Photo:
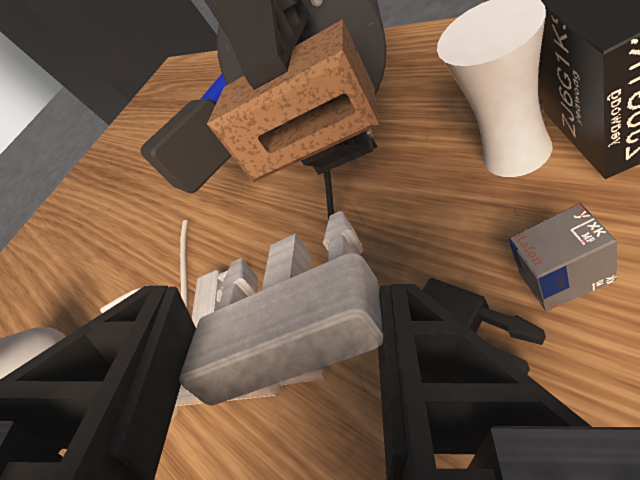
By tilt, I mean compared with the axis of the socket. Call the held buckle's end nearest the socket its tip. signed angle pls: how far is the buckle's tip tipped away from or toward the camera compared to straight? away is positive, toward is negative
+7°
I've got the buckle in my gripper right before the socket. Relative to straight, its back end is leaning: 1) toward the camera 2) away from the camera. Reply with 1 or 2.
1
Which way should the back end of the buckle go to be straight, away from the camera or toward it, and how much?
Away from the camera, 7 degrees.
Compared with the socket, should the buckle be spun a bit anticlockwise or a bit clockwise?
clockwise
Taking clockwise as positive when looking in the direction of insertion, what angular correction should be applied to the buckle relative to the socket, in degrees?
2°
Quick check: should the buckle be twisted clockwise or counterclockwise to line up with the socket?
clockwise
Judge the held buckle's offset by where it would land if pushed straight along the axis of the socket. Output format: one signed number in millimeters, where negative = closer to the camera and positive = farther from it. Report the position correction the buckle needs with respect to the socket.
1
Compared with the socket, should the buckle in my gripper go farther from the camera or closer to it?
It should go farther from the camera.
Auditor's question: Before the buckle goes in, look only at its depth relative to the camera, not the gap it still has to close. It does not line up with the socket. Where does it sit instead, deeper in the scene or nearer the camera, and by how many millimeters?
Nearer the camera, 1 mm
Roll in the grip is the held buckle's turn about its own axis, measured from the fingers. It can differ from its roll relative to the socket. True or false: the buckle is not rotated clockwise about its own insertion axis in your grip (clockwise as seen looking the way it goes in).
True
